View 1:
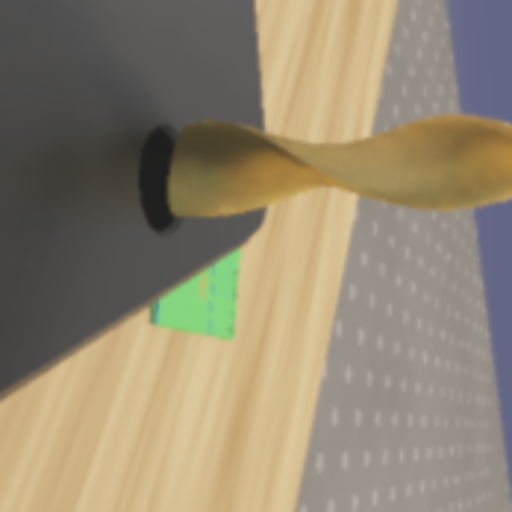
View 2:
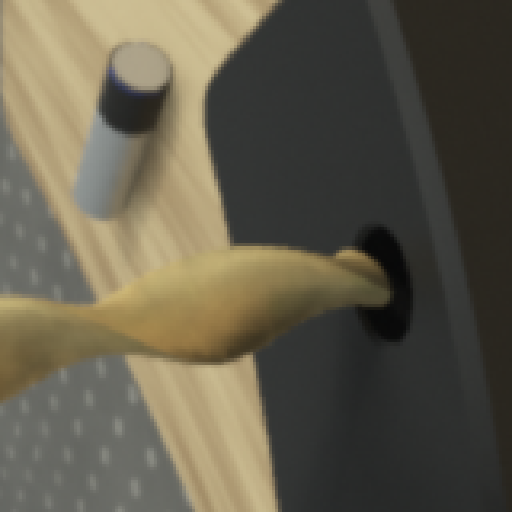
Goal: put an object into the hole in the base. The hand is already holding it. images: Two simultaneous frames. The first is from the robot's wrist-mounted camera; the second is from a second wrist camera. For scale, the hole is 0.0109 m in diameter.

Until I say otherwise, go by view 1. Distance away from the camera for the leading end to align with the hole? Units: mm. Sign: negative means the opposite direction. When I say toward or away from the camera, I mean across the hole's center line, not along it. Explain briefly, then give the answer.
View 1: leading end at (181, 169), hole at (165, 180)
View 2: leading end at (363, 277), hole at (380, 286)
Let g be the gap along the axis, d the offset away from view 1's camera, and s the offset downward in view 1
s ≈ -1.1 mm
In view 1 it looks 1.5 mm out along the axis: 0.91 g + 0.41 d = 1.5
In view 2 it looks -1.1 mm across the axis (down is positive): -1.0 d + 0.03 s = -1.1
Solving: g = 1.2 mm, d = 1.1 mm
Answer: -1.1
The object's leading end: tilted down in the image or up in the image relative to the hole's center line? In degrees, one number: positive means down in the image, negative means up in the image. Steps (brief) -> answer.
Leading end at (181, 169)
30 mm back along its center line: (461, 161)
If it were straight, that would be at (463, 155)
The difference has a component of 5.9 px down in the image
At about 9.27 px/mm, that's 5.9 / 9.27 = 0.6 mm
Its back end leans asin(0.6 / 30) = 1° that way, so its leading end points up in the image
Answer: -1
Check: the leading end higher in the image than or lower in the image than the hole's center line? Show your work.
Leading end at (181, 169), hole at (165, 180)
Gap along the axis ≈ 1.2 mm
Pushed straight in, it lands at (169, 169)
Its miss has a component of 10.3 px up in the image
Scale that way ≈ 9.36 px/mm
Offset = 10.3 / 9.36 = 1.1 mm
Answer: higher
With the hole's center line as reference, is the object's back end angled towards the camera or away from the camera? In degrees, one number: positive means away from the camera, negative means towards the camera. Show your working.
Leading end at (181, 169)
30 mm back along its center line: (461, 161)
If it were straight, that would be at (463, 155)
The difference has a component of 1.5 px towards the camera
At about 1.56 px/mm, that's 1.5 / 1.56 = 1.0 mm
Its back end leans asin(1.0 / 30) = 2° that way, so its leading end points away from the camera
Answer: -2
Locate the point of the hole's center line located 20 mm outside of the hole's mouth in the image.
(356, 171)
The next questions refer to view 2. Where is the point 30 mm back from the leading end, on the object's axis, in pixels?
(83, 333)
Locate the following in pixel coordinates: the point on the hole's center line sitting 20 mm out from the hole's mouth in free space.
(197, 316)
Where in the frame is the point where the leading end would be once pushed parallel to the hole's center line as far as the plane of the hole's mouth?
(373, 275)
